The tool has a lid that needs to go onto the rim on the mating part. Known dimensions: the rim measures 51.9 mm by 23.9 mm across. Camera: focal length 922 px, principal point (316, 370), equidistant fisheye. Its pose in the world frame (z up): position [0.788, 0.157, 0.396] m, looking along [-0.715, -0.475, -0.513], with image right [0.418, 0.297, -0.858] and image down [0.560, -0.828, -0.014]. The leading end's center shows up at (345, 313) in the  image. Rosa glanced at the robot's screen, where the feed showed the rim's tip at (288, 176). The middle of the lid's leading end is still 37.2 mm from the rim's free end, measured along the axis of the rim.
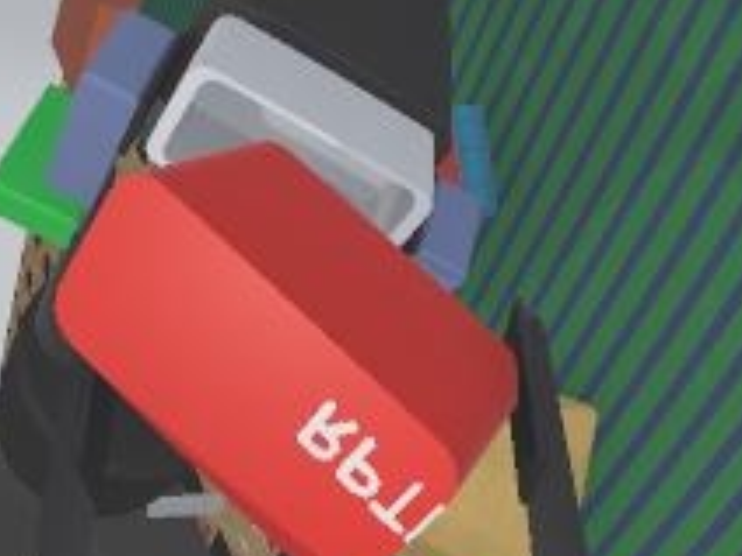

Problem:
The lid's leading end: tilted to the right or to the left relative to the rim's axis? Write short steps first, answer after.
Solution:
Leading end at (345, 313)
30 mm back along its center line: (247, 380)
If it were straight, that would be at (323, 463)
The difference has a component of 90.8 px to the left
At about 7.79 px/mm, that's 90.8 / 7.79 = 11.7 mm
Its tail end leans asin(11.7 / 30) = 23° that way, so its leading end points to the right
Final answer: Right
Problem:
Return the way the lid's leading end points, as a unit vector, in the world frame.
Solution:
[-0.60, 0.01, -0.80]
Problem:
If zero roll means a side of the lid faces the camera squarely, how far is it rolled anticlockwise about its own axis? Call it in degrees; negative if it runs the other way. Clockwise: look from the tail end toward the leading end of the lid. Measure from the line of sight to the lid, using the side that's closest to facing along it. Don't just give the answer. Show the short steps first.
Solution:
Across its leading end, its midline runs from (214, 194) to (481, 439)
Square to the camera, that would run from (241, 163) to (448, 464)
So it's rolled about 15° anticlockwise
Final answer: 15
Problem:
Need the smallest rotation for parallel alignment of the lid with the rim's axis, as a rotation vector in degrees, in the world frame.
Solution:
[13, 24, -9]
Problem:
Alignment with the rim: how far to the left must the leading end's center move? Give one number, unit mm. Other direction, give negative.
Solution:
13.9
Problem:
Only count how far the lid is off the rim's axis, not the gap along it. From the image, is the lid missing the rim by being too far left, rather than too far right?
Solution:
No
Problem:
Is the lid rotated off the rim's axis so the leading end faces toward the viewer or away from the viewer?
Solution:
Away
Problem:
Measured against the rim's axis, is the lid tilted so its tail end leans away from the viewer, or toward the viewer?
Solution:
Toward
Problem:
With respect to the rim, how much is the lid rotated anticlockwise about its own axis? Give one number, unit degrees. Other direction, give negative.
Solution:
1
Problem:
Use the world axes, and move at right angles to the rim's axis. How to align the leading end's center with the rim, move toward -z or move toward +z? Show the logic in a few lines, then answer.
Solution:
Move to the right ≈ -13.9 mm, along [0.50, 0.12, -0.86]
Move away from the viewer ≈ 1.8 mm, along [-0.18, -0.95, -0.23]
z: -13.9 × -0.86 + 1.8 × -0.23 = 11.5 mm
Final answer: +z
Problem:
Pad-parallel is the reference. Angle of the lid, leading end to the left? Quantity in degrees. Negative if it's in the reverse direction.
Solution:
-26
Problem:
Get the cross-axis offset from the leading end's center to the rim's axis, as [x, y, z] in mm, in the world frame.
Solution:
[-7.2, -3.4, 11.5]
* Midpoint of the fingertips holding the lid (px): (310, 323)
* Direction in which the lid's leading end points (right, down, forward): [0.44, -0.34, 0.83]
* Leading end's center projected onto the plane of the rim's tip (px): (363, 182)
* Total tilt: 29 degrees
